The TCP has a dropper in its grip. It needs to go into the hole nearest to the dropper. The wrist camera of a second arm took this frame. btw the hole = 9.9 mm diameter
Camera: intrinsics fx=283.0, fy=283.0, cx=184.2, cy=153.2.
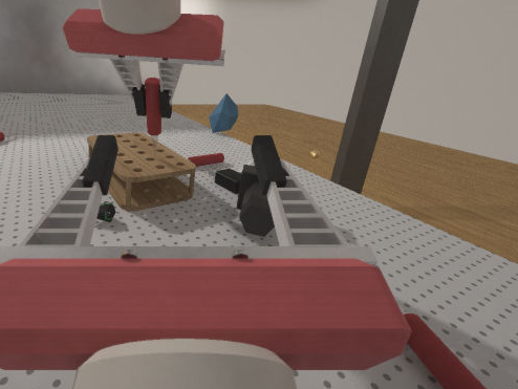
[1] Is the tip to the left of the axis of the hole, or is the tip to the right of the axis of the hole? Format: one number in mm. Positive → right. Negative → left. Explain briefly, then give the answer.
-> Tip at (155, 154), hole at (150, 159)
Gap along the axis ≈ 4.1 mm
Pushed straight in, it lands at (154, 158)
Its miss has a component of 4.7 px right
Scale that way ≈ 0.95 px/mm
Offset = 4.7 / 0.95 = 4.9 mm
Final answer: 4.9
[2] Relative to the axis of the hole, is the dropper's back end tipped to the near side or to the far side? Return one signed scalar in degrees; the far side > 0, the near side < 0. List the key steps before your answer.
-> If it were straight, the dropper would be seen about 71° from end-on
It's seen about 50° from end-on
Its back end leans 71 - 50 = 21° to the near side, so its tip points to the far side
Final answer: -21
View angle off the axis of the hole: 70°
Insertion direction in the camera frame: [-0.08, 0.95, 0.31]
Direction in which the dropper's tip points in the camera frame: [-0.04, 0.77, 0.64]
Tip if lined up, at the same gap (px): (150, 155)
